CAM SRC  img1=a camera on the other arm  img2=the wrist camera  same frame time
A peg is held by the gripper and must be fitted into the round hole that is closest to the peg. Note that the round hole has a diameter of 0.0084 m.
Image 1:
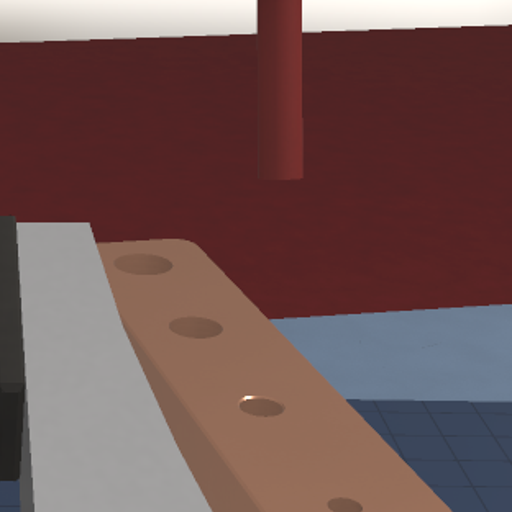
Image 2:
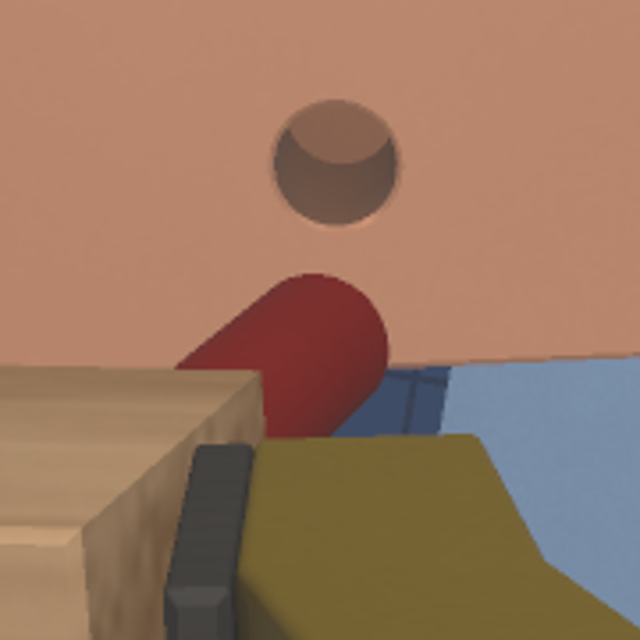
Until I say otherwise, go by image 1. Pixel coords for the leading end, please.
(280, 178)
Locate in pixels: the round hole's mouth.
(261, 405)
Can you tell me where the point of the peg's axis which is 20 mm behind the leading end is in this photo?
(279, 68)
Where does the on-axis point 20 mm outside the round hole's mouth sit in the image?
(269, 311)
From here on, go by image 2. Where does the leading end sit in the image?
(318, 345)
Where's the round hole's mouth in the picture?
(335, 166)
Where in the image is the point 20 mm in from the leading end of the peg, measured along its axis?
(204, 448)
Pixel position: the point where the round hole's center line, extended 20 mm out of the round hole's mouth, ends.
(329, 232)
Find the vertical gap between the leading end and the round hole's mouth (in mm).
46.6
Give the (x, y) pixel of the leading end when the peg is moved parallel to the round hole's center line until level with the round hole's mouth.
(335, 168)
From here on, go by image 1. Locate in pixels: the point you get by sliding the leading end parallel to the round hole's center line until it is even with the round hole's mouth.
(260, 406)
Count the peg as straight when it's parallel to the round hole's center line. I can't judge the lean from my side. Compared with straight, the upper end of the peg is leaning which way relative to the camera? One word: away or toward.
away
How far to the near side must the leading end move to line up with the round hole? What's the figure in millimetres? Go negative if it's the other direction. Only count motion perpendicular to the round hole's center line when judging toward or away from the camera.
0.0
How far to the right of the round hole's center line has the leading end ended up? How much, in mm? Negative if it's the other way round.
-0.1
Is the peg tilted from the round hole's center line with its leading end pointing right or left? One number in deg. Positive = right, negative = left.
5
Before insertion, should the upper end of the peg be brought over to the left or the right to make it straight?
right
